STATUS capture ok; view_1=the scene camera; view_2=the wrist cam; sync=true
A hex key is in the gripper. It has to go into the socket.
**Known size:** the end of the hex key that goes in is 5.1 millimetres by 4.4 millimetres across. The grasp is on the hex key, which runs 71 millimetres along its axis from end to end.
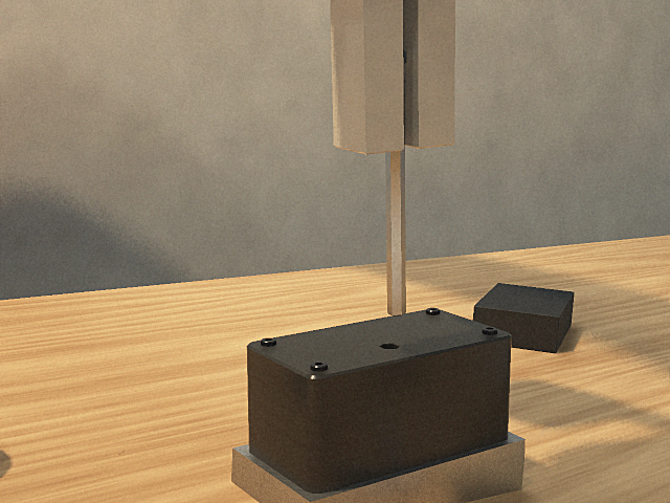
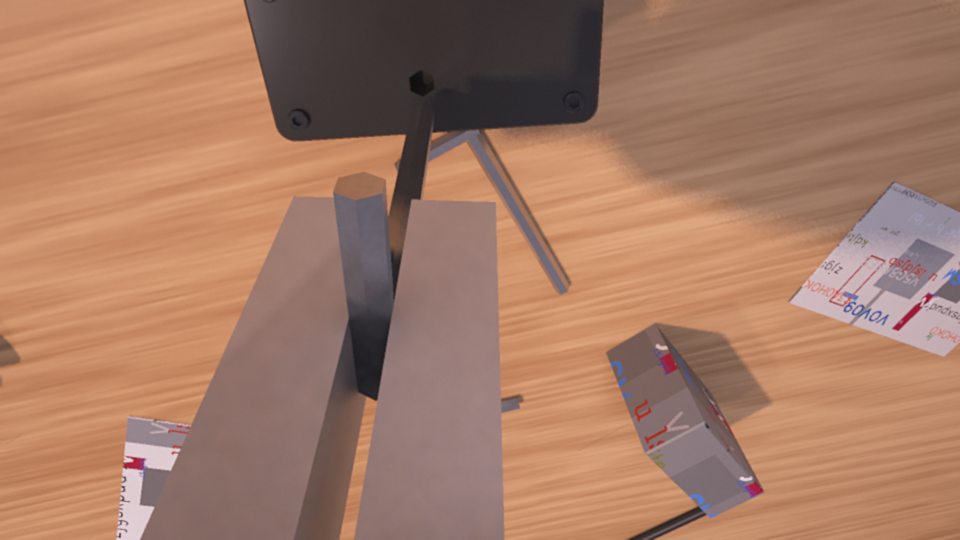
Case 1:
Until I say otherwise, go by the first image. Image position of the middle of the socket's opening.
[389, 346]
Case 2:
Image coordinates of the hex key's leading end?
[396, 313]
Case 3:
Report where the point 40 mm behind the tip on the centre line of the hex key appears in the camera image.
[395, 167]
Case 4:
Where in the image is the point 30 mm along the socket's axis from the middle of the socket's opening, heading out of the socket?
[390, 239]
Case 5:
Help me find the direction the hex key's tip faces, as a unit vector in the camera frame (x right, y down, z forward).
[0.02, 0.97, 0.24]
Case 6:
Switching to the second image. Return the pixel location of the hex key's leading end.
[422, 115]
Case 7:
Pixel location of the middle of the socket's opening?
[421, 84]
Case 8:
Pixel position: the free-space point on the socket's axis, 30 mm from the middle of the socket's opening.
[415, 147]
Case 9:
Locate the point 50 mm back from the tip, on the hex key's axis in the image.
[395, 270]
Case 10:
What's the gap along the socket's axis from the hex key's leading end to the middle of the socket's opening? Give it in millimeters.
9.8 mm
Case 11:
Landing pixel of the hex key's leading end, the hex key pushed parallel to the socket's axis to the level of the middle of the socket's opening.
[424, 96]
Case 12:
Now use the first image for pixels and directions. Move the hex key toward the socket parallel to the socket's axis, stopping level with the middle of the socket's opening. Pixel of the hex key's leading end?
[396, 348]
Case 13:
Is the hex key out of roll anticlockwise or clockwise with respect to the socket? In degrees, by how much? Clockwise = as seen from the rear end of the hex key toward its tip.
clockwise, 5 degrees
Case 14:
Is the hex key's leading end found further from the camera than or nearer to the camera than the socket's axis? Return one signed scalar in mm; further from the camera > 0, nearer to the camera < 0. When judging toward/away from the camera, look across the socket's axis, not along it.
-2.0
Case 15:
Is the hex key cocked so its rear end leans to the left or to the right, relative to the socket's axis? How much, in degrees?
left, 1 degree
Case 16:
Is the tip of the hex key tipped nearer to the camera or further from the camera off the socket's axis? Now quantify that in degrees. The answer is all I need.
further, 3 degrees
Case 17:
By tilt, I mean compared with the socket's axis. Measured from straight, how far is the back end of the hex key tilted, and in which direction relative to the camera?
3°, toward the camera
